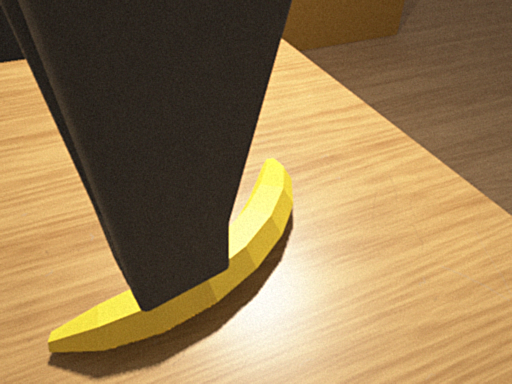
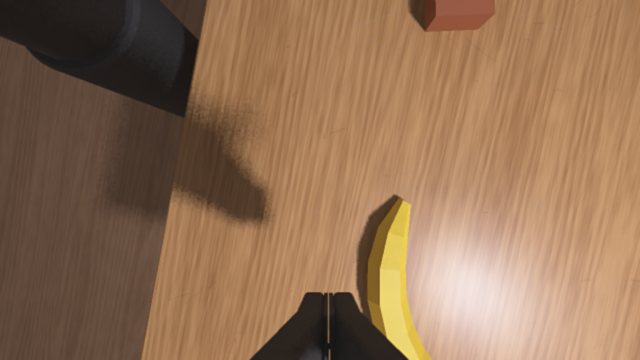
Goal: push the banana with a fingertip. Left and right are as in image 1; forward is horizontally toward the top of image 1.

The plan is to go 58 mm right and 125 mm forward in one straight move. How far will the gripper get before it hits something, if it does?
All the way
